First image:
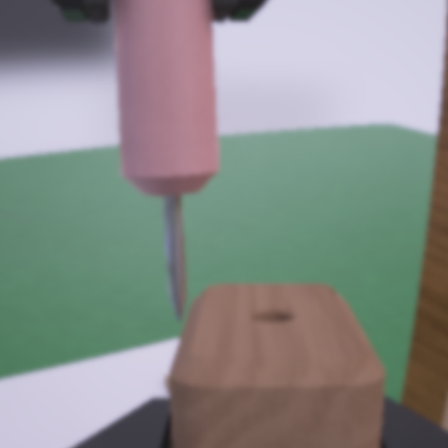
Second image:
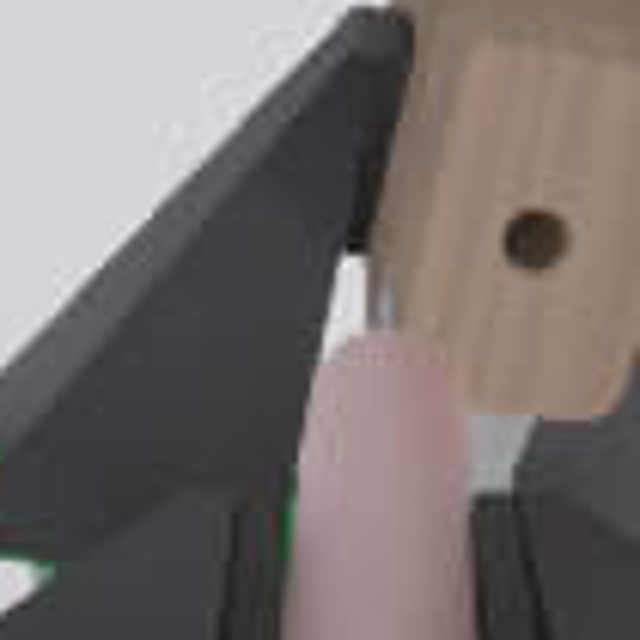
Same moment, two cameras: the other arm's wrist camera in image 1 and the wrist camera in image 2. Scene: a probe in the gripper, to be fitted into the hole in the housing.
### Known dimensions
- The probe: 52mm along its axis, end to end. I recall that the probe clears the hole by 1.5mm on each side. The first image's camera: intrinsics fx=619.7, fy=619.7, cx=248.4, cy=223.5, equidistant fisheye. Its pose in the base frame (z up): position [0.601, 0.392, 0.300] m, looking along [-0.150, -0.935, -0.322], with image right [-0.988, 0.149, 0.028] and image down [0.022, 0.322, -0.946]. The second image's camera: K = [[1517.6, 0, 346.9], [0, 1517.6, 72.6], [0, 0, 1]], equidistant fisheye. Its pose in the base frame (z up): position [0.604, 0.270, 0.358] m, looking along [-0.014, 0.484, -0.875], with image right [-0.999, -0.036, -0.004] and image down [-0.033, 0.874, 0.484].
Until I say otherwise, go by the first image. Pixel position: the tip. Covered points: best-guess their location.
x=180, y=321
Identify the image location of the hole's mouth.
x=272, y=314
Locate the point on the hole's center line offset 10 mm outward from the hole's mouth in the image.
x=273, y=225
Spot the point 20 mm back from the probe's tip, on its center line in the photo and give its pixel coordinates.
x=168, y=125
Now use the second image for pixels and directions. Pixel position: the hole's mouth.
x=536, y=242
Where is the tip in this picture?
x=391, y=285
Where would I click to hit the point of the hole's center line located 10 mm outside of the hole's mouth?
x=554, y=305
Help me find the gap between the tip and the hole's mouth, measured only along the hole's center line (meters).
0.0007
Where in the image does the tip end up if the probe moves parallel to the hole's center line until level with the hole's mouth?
x=391, y=281
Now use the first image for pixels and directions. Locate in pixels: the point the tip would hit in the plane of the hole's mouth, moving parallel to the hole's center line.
x=180, y=328
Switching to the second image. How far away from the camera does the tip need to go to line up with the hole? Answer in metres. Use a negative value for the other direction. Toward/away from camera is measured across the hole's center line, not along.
-0.0011
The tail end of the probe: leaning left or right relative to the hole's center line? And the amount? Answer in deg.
3° left
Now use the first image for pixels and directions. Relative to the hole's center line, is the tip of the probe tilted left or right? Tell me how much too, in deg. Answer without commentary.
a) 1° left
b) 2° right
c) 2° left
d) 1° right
b
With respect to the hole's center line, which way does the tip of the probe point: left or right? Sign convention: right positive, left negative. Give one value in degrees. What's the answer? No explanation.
2
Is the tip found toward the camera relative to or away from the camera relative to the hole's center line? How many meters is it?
0.0046 m toward
